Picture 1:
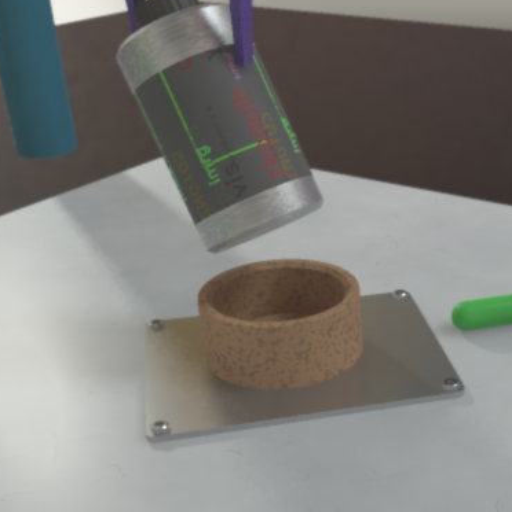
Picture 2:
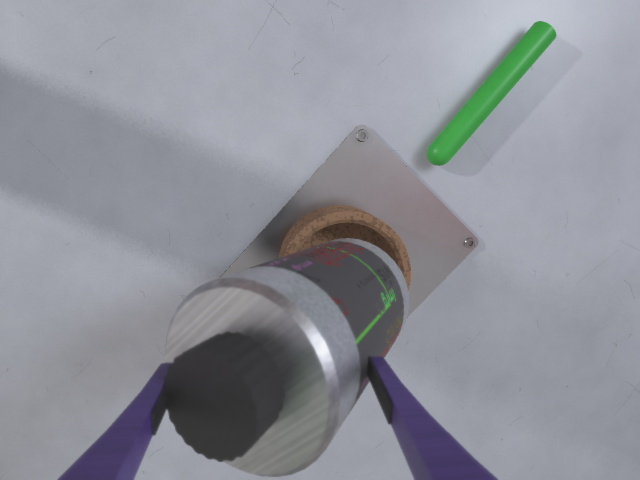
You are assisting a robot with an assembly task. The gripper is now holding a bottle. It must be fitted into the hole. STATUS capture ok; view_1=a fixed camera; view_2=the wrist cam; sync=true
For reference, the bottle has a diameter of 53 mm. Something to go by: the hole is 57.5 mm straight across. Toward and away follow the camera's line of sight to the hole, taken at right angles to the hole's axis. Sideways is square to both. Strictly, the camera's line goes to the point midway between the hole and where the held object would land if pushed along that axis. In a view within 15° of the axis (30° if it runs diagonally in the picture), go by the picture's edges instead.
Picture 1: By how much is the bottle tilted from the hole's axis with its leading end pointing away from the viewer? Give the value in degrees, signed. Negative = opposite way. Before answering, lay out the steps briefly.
If it were straight, the bottle would be seen about 69° from end-on
It's seen about 93° from end-on
Its tail end leans 93 - 69 = 24° away from the viewer, so its leading end points toward the viewer
=> -24

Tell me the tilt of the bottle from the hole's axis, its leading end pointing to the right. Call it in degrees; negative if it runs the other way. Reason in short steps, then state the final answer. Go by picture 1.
Leading end at x=268, y=230
50 mm back along its center line: x=216, y=117
If it were straight, that would be at x=255, y=110
The difference has a component of 41.1 px to the left
At about 2.53 px/mm, that's 41.1 / 2.53 = 16.2 mm
Its tail end leans asin(16.2 / 50) = 19° that way, so its leading end points to the right
=> 19

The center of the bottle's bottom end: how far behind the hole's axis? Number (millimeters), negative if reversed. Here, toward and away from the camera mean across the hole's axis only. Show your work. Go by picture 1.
Picture 1: leading end at x=268, y=230, hole at x=278, y=290
Picture 2: leading end at x=350, y=295, hole at x=346, y=278
Let g be the gap along the axis, d the offset away from picture 1's camera, and s the offset to the right in picture 1
s ≈ -2.0 mm
In picture 1 it looks 25.3 mm out along the axis: 0.91 g + 0.41 d = 25.3
In picture 2 it looks 7.9 mm out along the axis: 0.34 g - 0.92 d - 0.19 s = 7.9
Solving: g = 27.0 mm, d = 1.8 mm
=> 1.8
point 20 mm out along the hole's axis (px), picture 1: x=274, y=246
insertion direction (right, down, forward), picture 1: [0.01, 0.87, 0.50]
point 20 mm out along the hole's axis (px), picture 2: x=353, y=290
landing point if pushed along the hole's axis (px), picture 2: x=341, y=278
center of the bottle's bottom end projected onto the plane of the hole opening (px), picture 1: x=274, y=288
